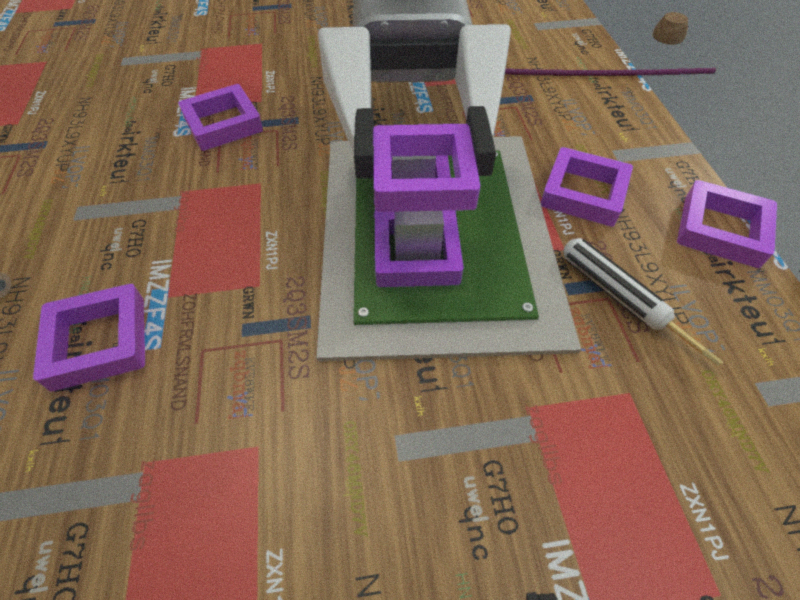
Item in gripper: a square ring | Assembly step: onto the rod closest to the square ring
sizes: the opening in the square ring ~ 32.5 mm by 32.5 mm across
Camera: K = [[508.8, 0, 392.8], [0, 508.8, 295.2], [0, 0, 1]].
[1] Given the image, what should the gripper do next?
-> It's lined up and straight, so slide it straight on.
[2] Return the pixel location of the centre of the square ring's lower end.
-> (422, 177)
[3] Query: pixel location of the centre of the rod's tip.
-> (418, 207)
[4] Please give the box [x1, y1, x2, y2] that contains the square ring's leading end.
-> [374, 145, 477, 212]
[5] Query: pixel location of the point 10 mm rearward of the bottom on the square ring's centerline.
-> (423, 161)
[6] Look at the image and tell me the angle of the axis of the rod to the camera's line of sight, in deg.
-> 46 degrees
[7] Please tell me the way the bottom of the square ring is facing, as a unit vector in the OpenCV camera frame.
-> [0.00, 0.58, 0.81]
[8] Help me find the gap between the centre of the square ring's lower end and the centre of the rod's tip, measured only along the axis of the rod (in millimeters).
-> 20.8 mm
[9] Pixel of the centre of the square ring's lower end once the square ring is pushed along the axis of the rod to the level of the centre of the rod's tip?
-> (421, 206)
